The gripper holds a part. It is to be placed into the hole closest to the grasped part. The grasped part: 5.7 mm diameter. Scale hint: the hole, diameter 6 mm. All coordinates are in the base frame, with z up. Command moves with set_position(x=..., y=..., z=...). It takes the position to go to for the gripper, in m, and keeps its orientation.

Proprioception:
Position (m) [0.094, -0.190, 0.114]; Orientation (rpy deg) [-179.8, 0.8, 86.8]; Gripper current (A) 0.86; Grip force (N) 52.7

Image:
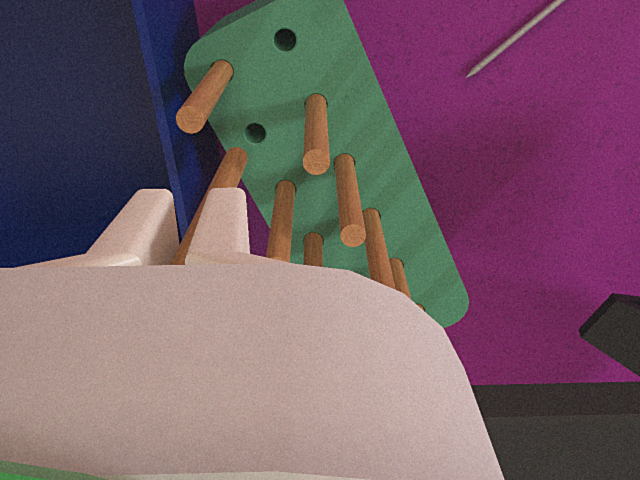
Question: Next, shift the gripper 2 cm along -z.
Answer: set_position(x=0.094, y=-0.190, z=0.094)

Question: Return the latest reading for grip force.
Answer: 52.7 N
